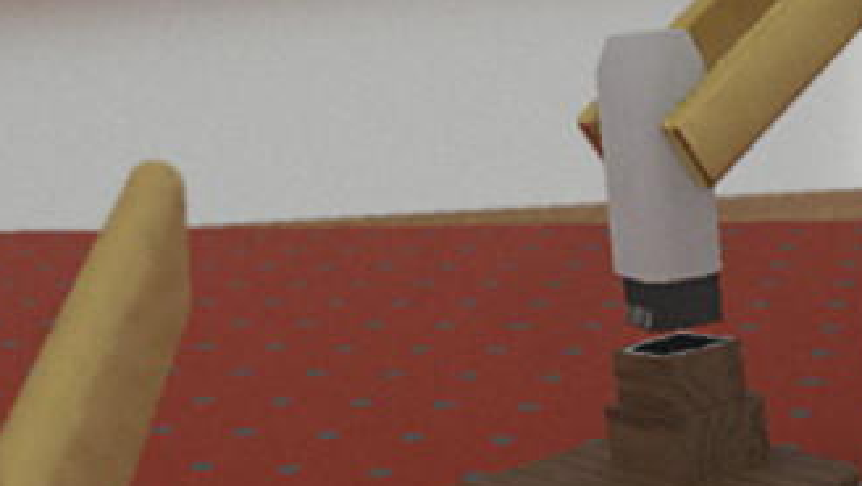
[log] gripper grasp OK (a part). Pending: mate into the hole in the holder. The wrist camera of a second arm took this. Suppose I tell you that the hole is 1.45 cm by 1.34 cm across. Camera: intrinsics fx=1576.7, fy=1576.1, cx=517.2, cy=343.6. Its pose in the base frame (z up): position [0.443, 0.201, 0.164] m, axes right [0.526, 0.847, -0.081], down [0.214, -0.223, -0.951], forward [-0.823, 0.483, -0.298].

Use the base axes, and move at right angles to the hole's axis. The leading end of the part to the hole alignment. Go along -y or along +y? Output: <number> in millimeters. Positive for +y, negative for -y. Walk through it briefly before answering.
Move right ≈ 0.0 mm, along [0.57, 0.82, 0.08]
Move to the far side ≈ 0.0 mm, along [-0.81, 0.58, -0.11]
y: 0.0 × 0.82 + 0.0 × 0.58 = 0.0 mm
Answer: 0.0
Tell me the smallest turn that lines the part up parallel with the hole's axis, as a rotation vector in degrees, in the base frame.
[1, -4, 0]
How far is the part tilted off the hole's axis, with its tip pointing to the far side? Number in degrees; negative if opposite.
+3
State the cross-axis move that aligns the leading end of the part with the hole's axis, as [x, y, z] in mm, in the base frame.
[0.0, 0.0, 0.0]
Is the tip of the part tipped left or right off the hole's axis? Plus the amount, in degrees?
2° left
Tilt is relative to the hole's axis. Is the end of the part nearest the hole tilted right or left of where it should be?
left
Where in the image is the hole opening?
(674, 344)
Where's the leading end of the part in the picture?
(671, 321)
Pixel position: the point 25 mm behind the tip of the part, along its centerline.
(659, 182)
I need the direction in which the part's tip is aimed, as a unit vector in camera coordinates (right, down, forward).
[0.11, 0.97, 0.24]
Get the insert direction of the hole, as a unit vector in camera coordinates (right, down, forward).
[0.15, 0.97, 0.19]
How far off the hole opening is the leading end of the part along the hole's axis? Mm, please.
4.2 mm
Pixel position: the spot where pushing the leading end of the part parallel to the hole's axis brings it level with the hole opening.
(674, 344)
